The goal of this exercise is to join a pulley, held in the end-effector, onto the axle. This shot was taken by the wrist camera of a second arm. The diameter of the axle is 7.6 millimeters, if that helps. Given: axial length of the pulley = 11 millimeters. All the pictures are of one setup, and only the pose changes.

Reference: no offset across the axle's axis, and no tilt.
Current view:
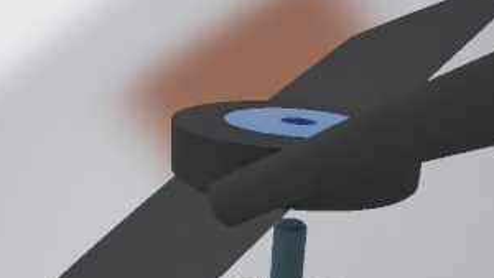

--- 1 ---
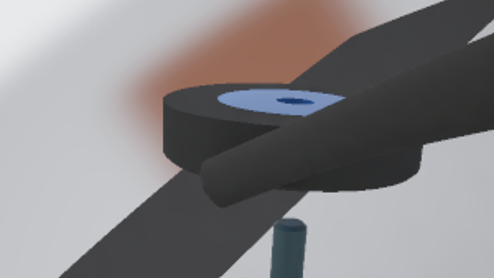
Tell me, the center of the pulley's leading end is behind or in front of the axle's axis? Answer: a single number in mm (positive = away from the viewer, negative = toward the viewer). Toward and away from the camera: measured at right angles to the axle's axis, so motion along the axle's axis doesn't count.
-3
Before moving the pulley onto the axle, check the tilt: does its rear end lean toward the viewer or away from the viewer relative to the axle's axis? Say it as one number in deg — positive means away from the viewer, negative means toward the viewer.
0
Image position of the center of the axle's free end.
x=290, y=221

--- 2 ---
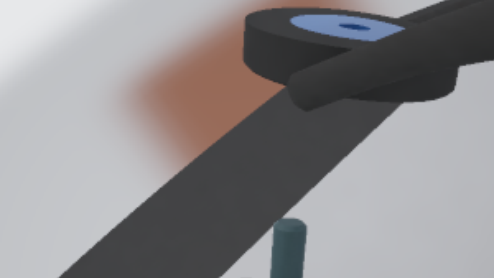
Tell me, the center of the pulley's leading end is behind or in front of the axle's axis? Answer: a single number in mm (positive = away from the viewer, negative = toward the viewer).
27
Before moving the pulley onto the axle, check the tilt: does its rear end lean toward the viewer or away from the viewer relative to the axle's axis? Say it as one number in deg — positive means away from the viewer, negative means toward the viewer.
-9
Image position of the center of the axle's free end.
x=290, y=221

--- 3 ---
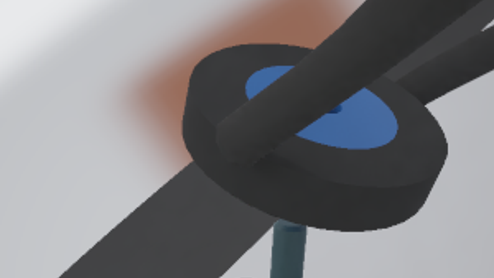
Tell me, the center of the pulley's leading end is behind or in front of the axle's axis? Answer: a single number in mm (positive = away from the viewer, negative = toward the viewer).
-3
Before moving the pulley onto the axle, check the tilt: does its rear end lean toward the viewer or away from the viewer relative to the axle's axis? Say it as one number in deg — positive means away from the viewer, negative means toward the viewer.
-19
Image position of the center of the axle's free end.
x=290, y=221

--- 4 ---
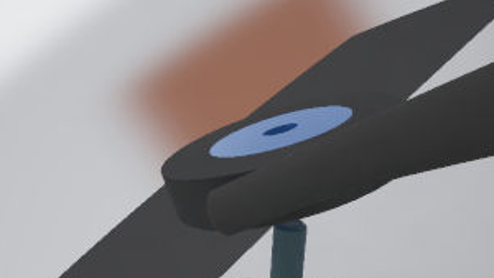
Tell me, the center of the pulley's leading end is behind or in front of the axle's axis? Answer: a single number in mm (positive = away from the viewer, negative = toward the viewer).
0
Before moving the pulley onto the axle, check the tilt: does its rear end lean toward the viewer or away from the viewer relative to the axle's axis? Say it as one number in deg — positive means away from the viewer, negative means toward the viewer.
-2
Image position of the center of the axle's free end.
x=290, y=221

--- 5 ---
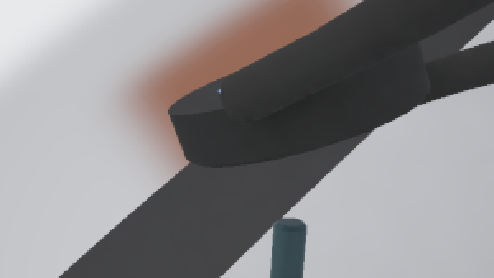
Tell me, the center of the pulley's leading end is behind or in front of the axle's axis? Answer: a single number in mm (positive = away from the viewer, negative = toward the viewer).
0
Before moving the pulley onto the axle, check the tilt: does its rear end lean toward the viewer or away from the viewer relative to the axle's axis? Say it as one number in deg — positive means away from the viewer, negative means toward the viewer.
-3
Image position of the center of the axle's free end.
x=290, y=221

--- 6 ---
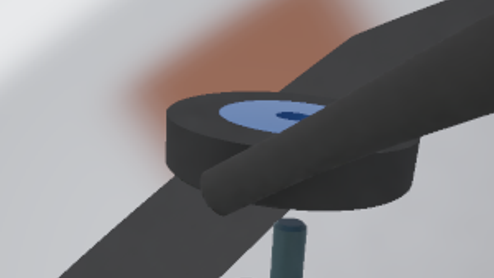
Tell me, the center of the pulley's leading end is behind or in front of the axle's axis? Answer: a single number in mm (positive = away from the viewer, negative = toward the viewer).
0
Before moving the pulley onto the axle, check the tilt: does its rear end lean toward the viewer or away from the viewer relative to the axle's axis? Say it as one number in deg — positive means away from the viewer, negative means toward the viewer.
-3
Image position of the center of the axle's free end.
x=290, y=221
